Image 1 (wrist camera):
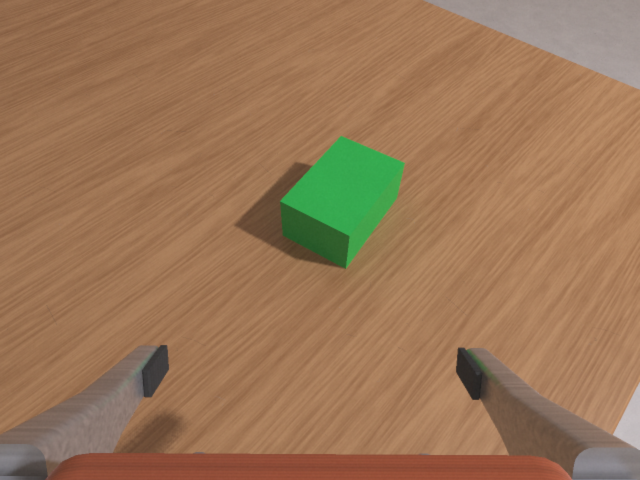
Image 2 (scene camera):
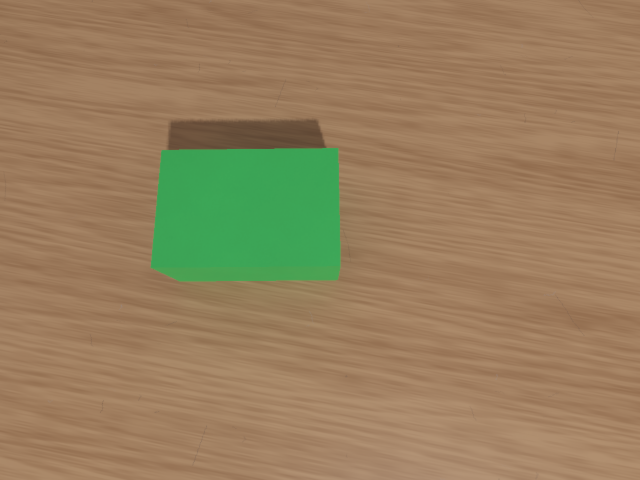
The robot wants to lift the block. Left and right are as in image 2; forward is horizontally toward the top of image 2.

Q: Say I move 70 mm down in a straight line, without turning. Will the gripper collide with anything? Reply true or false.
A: false
